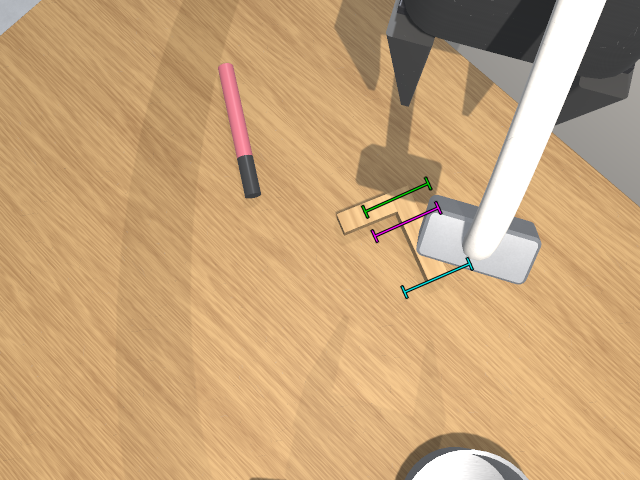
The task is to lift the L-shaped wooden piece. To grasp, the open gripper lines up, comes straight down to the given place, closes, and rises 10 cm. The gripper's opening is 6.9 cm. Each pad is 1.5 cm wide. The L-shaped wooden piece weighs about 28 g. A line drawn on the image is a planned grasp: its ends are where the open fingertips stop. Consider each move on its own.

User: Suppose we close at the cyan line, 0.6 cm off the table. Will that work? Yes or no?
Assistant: Yes

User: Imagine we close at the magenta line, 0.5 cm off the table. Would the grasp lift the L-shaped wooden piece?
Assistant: Yes.
